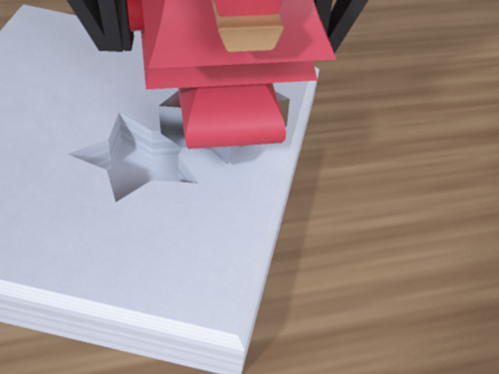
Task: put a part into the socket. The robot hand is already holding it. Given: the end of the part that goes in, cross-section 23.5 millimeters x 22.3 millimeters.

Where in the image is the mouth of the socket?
(139, 154)
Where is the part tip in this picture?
(222, 135)
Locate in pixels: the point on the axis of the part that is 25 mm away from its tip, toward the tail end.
(222, 7)
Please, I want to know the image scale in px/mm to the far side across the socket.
3.6
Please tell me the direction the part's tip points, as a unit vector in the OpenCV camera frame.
[-0.04, 0.58, 0.81]
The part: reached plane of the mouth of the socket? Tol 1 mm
Yes
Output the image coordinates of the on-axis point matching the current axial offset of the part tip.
(139, 150)
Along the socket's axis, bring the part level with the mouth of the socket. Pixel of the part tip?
(221, 139)
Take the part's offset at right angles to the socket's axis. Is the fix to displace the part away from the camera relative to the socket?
No
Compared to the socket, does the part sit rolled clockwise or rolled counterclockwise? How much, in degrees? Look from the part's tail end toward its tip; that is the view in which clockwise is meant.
Counterclockwise, 21°
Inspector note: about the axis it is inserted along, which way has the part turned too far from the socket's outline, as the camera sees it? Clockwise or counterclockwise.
counterclockwise
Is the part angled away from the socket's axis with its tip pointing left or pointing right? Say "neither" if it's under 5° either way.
neither
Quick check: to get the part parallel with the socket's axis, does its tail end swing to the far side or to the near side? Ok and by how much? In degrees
Near side, 1°
